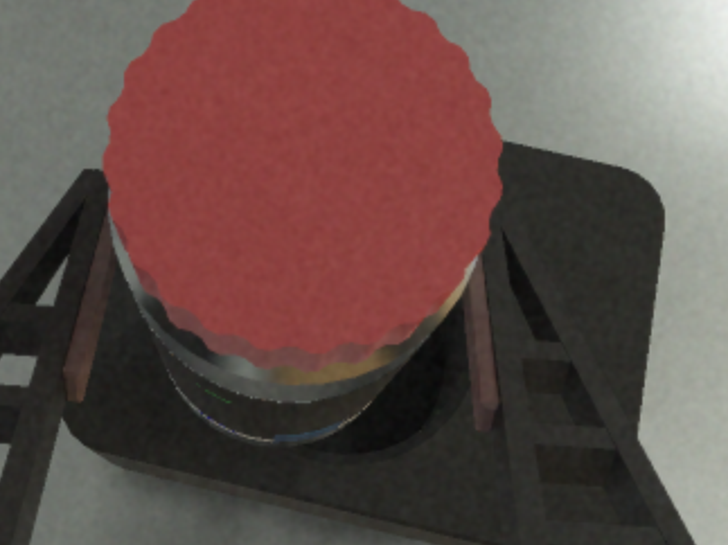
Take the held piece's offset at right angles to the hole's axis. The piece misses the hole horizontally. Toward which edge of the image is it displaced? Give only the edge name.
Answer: left

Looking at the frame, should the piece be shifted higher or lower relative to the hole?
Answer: Higher
